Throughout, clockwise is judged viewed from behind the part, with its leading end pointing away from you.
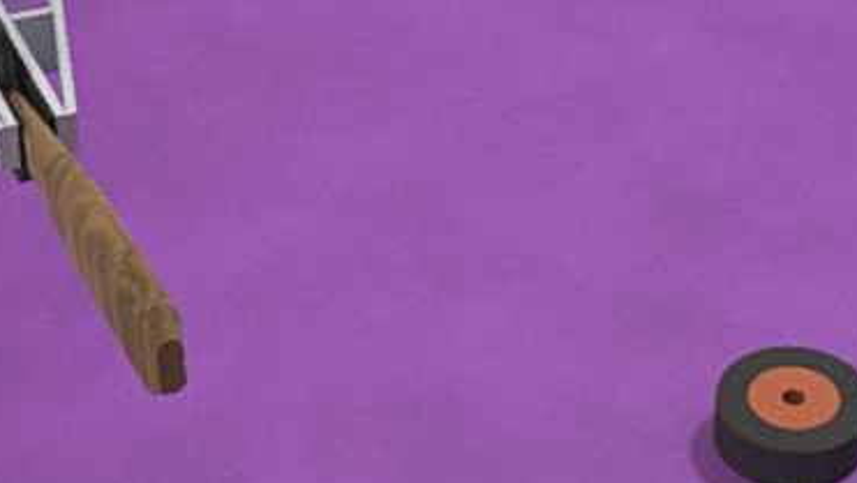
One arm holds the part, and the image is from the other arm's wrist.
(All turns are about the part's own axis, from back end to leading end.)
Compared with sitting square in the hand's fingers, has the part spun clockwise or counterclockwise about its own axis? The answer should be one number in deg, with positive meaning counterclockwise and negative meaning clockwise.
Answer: -4.4
